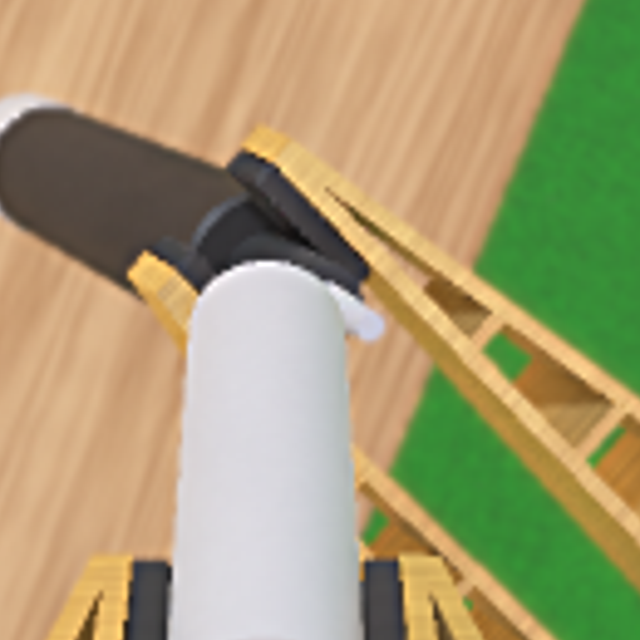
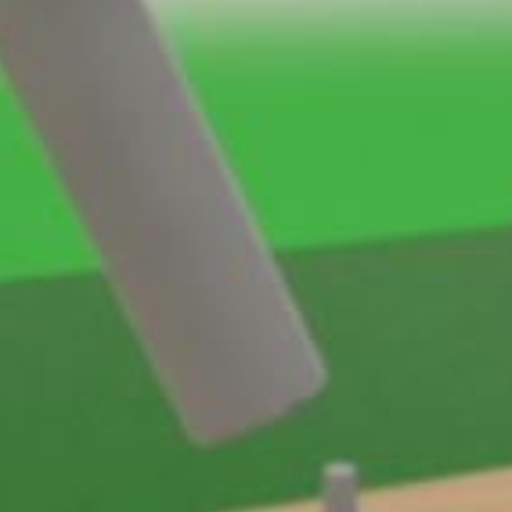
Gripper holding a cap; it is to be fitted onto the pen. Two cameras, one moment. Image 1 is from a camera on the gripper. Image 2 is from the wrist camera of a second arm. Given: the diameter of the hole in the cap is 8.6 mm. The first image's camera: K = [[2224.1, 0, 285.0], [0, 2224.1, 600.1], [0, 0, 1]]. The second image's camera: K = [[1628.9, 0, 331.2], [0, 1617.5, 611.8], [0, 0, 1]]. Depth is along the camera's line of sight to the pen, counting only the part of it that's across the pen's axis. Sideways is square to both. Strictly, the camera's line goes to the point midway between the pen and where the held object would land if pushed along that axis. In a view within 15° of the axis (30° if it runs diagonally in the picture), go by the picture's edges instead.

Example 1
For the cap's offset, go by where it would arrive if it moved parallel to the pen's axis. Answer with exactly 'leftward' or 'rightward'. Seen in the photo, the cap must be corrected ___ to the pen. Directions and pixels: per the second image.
rightward

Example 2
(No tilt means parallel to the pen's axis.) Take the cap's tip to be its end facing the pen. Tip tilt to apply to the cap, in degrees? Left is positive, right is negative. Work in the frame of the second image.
+24°

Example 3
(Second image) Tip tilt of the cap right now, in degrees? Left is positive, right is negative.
-24°

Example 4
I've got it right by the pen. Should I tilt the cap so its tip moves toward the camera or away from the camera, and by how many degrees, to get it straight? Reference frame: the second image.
Tip away from the camera, 5°

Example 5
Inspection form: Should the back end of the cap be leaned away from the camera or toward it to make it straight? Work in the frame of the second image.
The back end should be leaned 5° toward the camera.

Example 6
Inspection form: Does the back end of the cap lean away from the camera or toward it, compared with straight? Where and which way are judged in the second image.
The back end leans 5° away from the camera.

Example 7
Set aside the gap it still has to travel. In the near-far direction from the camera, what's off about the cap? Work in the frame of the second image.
It's too far from the camera.

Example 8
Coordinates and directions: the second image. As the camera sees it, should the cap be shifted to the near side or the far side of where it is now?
the near side

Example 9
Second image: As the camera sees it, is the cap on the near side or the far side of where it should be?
the far side
